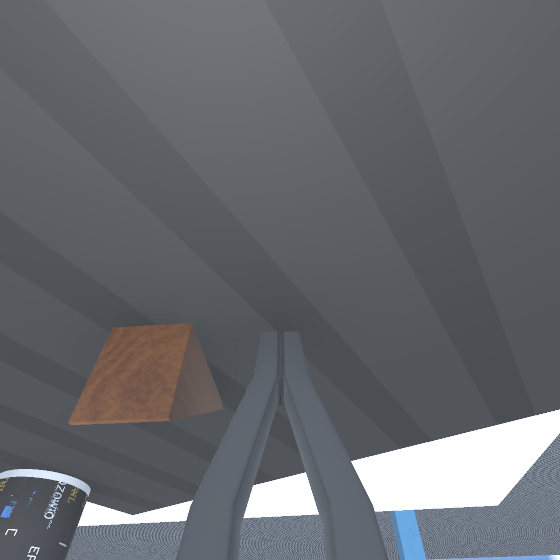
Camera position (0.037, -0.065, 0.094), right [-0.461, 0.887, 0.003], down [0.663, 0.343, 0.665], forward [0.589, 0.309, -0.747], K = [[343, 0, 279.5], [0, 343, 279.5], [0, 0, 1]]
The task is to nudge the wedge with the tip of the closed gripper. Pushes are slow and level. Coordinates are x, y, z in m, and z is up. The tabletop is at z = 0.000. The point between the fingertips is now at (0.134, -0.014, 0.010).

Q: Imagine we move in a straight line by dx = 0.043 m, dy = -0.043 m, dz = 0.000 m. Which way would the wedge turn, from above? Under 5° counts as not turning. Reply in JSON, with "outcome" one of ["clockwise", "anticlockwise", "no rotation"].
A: {"outcome": "anticlockwise"}

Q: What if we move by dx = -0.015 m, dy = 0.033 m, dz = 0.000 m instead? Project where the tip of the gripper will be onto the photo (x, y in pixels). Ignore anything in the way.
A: (370, 350)

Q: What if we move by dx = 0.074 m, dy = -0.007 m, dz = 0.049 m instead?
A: (182, 537)
